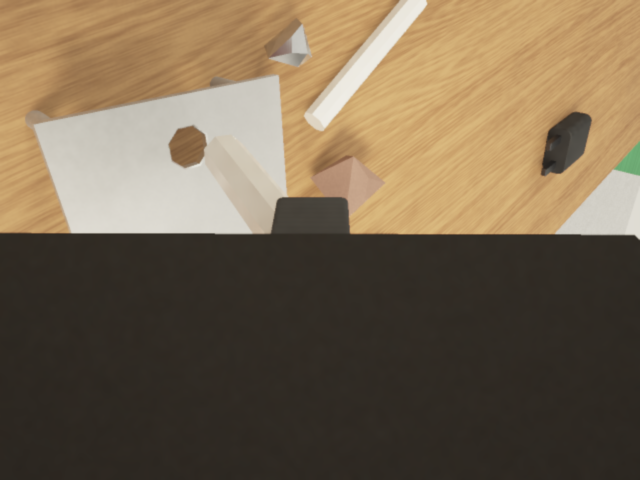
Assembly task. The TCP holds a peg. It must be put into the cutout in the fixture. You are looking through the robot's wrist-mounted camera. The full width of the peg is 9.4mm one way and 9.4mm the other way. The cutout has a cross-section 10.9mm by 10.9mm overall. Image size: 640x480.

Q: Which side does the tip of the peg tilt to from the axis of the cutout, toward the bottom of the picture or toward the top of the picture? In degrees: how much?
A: Up, 15°
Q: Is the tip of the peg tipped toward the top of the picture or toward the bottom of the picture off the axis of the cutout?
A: Up
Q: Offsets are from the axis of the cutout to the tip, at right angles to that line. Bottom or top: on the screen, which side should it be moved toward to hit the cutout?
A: bottom
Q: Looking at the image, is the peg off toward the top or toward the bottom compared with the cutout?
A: It's off toward the top of the image.
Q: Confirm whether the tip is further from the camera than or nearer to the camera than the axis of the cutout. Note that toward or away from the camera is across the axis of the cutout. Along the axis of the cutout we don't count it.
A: Nearer
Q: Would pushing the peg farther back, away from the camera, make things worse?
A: No
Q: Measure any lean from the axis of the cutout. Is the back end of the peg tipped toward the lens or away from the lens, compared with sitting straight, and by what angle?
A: Toward the lens, 6°
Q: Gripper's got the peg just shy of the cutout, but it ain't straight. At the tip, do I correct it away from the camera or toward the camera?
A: Toward
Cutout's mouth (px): (189, 147)
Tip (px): (223, 153)
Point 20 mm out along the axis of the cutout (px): (230, 167)
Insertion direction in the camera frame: [-0.68, -0.36, 0.64]
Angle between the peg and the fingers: 30°
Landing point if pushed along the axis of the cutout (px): (187, 137)
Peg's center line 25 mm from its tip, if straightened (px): (289, 183)
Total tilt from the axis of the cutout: 16°
